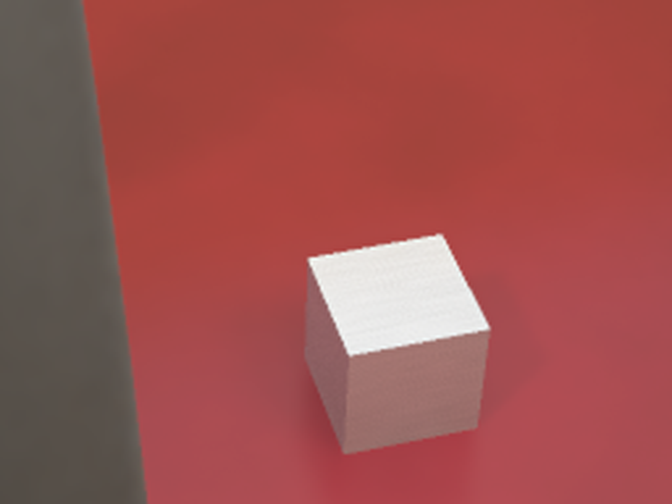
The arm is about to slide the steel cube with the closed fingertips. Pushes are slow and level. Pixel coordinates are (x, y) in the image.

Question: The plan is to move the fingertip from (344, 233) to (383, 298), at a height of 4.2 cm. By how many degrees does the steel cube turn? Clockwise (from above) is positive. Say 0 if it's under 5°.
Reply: 0
